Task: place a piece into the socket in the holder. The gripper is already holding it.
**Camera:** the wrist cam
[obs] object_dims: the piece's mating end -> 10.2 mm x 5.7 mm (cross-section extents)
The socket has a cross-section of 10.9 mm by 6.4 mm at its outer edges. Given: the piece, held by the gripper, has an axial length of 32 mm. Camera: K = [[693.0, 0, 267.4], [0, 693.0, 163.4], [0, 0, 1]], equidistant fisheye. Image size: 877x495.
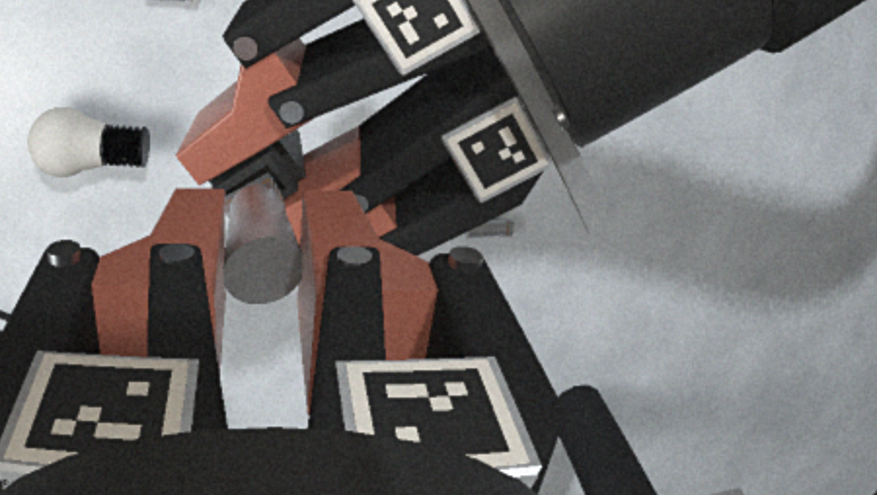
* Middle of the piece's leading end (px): (253, 195)
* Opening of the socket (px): (254, 191)
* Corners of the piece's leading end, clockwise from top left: (226, 196), (267, 172), (280, 194), (239, 216)
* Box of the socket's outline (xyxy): [224, 165, 285, 216]
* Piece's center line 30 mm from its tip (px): (263, 265)
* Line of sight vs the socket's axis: 25°
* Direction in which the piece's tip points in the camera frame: [-0.07, -0.34, 0.94]
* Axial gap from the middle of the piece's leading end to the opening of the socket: 2.3 mm
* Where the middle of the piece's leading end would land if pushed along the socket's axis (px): (253, 190)
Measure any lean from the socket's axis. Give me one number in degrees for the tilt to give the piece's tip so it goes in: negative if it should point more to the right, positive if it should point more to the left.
-3°
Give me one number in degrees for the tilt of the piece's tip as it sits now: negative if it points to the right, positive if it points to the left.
+3°
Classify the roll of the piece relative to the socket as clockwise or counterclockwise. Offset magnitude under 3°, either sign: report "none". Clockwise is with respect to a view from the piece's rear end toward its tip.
Clockwise
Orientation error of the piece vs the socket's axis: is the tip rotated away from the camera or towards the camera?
Away
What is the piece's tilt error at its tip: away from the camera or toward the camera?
The tip is off by 3° away from the camera.
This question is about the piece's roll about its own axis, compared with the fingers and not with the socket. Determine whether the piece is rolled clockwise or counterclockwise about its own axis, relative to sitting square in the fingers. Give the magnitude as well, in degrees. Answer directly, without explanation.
Counterclockwise, 31°
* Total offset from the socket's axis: 0.3 mm
